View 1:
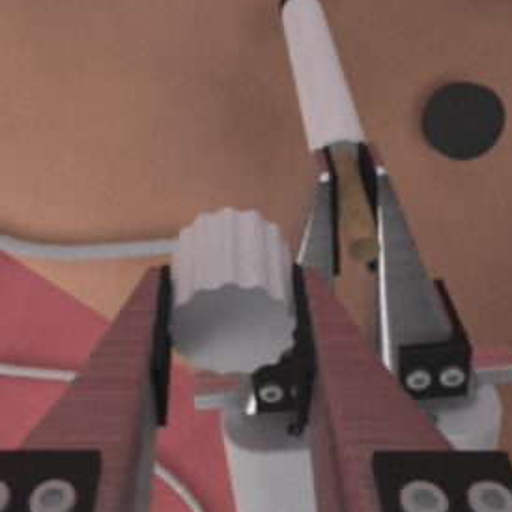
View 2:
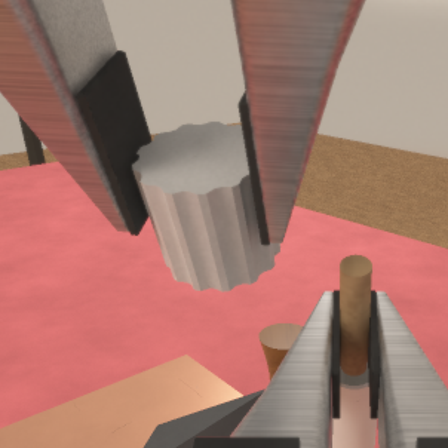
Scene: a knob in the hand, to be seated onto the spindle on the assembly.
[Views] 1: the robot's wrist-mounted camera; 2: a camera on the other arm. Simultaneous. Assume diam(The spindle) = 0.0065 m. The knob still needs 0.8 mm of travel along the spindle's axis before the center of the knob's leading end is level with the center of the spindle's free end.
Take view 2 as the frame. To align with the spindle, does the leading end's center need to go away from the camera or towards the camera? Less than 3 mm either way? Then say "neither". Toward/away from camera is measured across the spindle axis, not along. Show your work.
View 2: leading end at (223, 251), spindle at (355, 265)
View 1: leading end at (231, 254), spindle at (365, 250)
Let g be the gap along the axis, d the offset away from view 2's camera, and s the offset to the right in view 2
s ≈ -26.1 mm
In view 2 it looks 2.3 mm out along the axis: 0.74 g + 0.67 d + 0.11 s = 2.3
In view 1 it looks -6.1 mm out along the axis: 0.64 g - 0.76 d + 0.06 s = -6.1
Solving: g = 0.9 mm, d = 6.7 mm
Answer: towards
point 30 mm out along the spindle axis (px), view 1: (394, 360)
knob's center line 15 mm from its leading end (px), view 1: (232, 305)
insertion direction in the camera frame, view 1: [0.00, -0.68, 0.74]
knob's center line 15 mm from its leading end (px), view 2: (208, 188)
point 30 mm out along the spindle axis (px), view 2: (358, 124)
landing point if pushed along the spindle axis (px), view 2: (224, 255)
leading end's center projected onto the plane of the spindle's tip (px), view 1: (230, 252)
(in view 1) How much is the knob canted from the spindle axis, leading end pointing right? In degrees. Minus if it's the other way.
1
